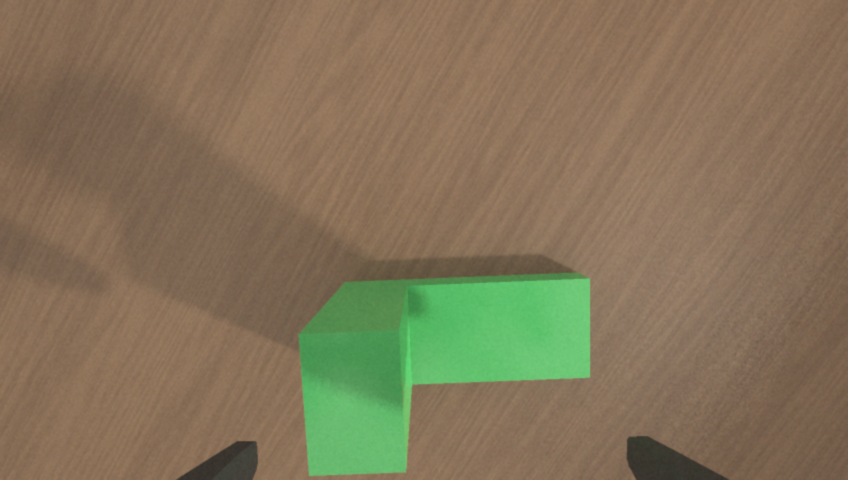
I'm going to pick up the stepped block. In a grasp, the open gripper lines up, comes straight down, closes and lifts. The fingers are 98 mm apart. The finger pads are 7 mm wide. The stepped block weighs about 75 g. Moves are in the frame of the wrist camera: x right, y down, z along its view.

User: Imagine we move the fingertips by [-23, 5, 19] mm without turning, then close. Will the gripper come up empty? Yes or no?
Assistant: No
